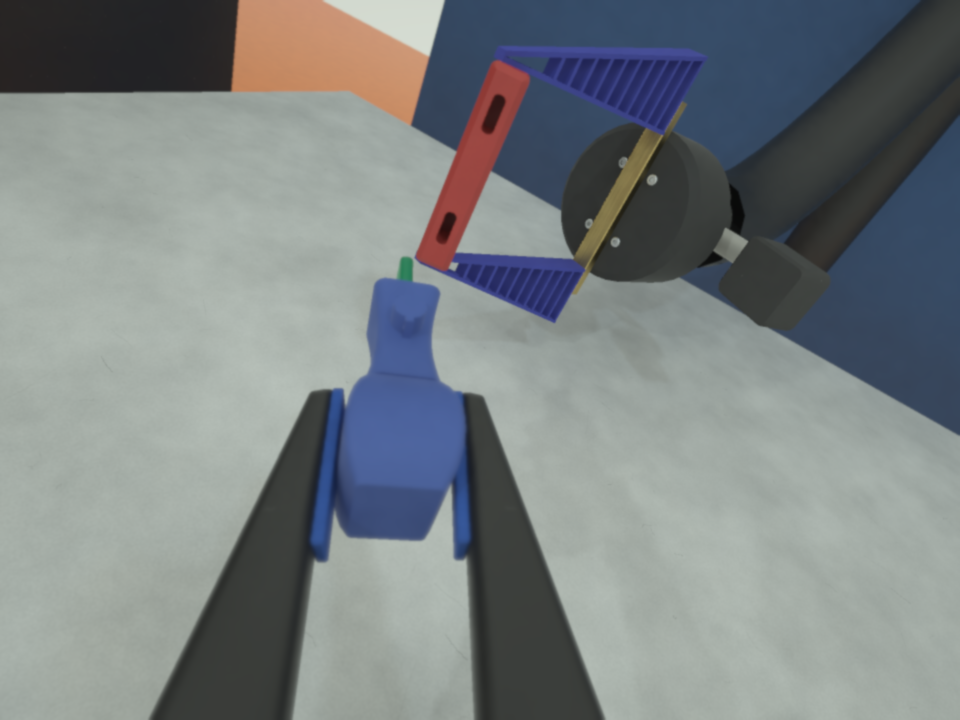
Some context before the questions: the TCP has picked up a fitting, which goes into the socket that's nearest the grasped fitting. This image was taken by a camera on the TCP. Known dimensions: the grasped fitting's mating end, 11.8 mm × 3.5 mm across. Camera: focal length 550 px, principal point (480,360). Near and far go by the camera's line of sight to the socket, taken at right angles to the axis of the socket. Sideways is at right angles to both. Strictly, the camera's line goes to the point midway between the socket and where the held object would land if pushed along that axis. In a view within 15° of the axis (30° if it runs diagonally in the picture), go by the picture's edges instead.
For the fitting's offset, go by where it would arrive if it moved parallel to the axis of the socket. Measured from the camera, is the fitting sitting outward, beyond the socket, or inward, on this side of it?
Inward
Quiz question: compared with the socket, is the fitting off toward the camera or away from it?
Toward it
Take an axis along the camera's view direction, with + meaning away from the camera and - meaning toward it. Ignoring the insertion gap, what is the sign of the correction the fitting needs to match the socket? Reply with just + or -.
+
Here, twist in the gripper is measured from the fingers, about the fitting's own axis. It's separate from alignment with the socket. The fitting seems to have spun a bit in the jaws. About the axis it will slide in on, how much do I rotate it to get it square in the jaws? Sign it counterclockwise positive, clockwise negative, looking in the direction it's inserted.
8°
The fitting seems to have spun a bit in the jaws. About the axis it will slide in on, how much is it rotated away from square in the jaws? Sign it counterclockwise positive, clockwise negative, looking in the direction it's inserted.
-8°
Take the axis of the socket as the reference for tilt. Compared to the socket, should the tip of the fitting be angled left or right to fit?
Right.
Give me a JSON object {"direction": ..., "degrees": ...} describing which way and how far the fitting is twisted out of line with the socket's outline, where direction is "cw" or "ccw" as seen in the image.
{"direction": "ccw", "degrees": 9}
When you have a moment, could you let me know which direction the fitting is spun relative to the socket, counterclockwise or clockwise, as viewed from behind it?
Counterclockwise
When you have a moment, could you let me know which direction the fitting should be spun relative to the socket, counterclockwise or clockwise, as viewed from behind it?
Clockwise
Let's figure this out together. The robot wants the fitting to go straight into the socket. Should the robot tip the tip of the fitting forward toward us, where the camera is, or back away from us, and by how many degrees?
Back away from us, 13 degrees.
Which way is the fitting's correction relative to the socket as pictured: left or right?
Right
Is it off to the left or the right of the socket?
left
